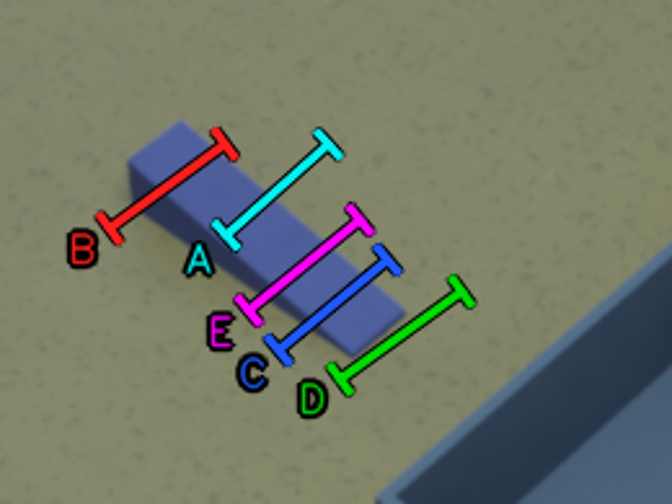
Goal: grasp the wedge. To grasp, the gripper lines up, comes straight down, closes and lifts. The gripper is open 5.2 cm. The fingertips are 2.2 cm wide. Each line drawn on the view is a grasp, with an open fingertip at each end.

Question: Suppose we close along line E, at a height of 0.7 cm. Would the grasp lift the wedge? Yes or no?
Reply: Yes
